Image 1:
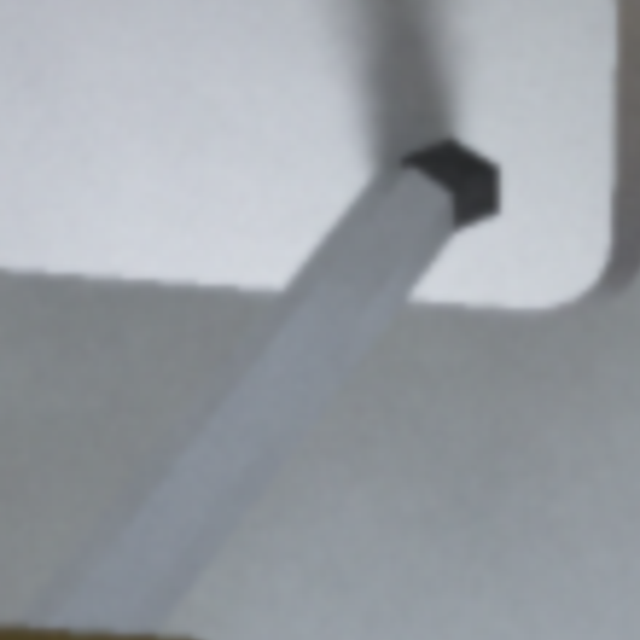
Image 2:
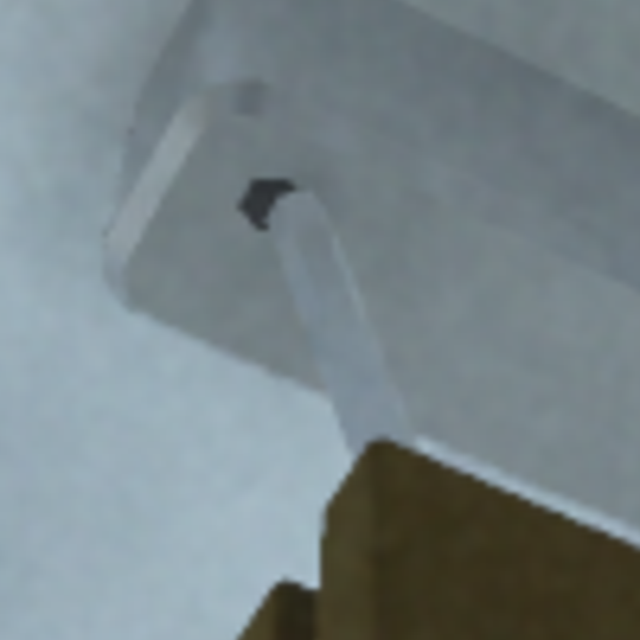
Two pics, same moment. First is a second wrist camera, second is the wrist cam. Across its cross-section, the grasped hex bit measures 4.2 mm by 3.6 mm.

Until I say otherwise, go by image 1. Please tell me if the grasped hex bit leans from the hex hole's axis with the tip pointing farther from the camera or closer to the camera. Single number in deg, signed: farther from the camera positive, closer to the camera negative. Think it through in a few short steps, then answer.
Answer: Tip at (415, 203)
20 mm back along its center line: (204, 476)
If it were straight, that would be at (338, 464)
The difference has a component of 60.5 px farther from the camera
At about 21.5 px/mm, that's 60.5 / 21.5 = 2.8 mm
Its rear end leans asin(2.8 / 20) = 8° that way, so its tip points closer to the camera
Final answer: -8

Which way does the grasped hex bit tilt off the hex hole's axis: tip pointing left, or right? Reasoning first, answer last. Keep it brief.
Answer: Tip at (415, 203)
20 mm back along its center line: (204, 476)
If it were straight, that would be at (338, 464)
The difference has a component of 126.5 px left
At about 27.15 px/mm, that's 126.5 / 27.15 = 4.7 mm
Its rear end leans asin(4.7 / 20) = 14° that way, so its tip points right
Final answer: right

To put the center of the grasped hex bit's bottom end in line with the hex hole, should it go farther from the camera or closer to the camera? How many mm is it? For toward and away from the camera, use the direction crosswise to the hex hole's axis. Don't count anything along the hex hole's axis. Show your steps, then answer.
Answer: Image 1: tip at (415, 203), hex hole at (451, 186)
Image 2: tip at (295, 212), hex hole at (272, 205)
Let g be the gap along the axis, d the offset away from image 1's camera, and s the offset to the right in image 1
s ≈ -1.2 mm
In image 1 it looks 1.1 mm out along the axis: 0.5 g + 0.86 d + 0.01 s = 1.1
In image 2 it looks 0.3 mm out along the axis: 0.54 g - 0.69 d - 0.48 s = 0.3
Solving: g = 0.7 mm, d = 0.9 mm
Final answer: closer, 0.9 mm

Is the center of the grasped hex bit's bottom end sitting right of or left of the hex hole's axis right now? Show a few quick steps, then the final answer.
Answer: Tip at (415, 203), hex hole at (451, 186)
Gap along the axis ≈ 0.6 mm
Pushed straight in, it lands at (417, 196)
Its miss has a component of 29.6 px left
Scale that way ≈ 23.85 px/mm
Offset = 29.6 / 23.85 = 1.2 mm
Final answer: left
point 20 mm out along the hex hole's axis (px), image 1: (379, 443)
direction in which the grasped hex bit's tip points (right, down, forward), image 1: [0.27, -0.61, 0.75]
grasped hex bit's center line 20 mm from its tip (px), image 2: (365, 398)
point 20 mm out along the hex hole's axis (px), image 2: (251, 382)
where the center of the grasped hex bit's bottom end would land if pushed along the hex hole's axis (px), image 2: (295, 207)
